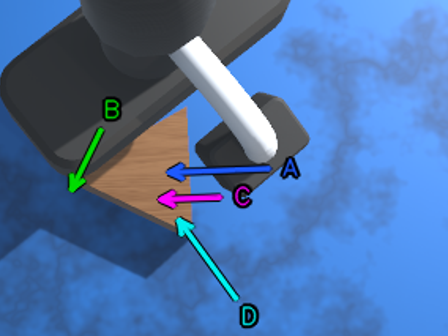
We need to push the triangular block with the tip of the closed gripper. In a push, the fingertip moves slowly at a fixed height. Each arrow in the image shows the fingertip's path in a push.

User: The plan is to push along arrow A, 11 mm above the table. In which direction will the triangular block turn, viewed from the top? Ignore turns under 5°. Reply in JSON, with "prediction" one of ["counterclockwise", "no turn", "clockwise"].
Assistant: {"prediction": "no turn"}
